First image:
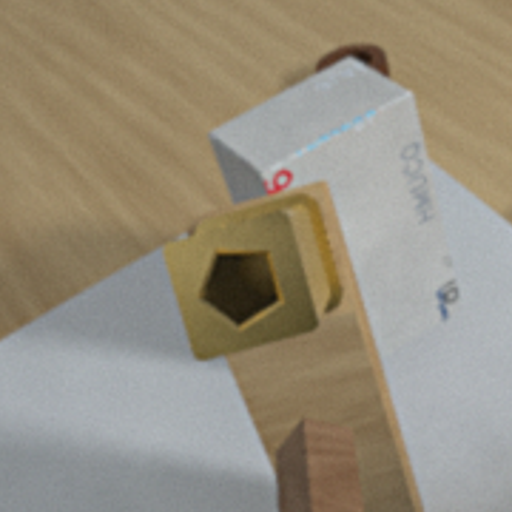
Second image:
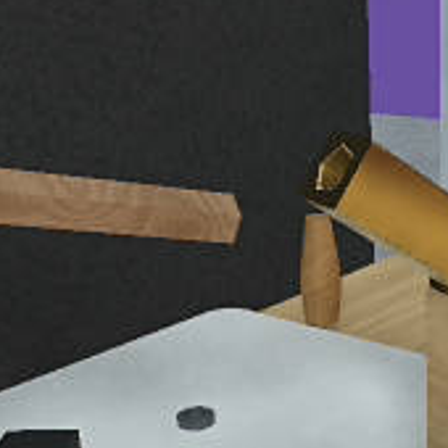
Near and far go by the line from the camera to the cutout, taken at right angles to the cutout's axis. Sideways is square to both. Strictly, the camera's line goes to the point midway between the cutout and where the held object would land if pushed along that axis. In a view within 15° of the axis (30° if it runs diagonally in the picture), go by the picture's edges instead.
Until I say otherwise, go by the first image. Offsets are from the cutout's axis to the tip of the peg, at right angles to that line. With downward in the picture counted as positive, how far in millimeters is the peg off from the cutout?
+18.5 mm
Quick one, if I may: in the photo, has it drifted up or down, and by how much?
Down, 18.5 mm
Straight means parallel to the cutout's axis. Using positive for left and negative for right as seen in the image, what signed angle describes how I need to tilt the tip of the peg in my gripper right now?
-5°
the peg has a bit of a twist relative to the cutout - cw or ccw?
cw
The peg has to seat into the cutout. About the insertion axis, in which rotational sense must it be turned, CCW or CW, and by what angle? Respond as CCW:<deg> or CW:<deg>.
CCW:15
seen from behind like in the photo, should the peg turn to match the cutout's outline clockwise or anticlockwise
anticlockwise
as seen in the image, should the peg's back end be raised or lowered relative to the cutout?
it should be raised.
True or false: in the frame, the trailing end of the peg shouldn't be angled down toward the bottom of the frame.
True
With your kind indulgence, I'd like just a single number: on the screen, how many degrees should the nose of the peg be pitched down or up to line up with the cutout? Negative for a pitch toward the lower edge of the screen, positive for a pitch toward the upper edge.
-21°
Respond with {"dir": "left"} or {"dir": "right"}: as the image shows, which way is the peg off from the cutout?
{"dir": "right"}
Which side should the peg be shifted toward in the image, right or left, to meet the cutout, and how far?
Left, 10.8 mm
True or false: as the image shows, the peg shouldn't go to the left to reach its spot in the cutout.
False
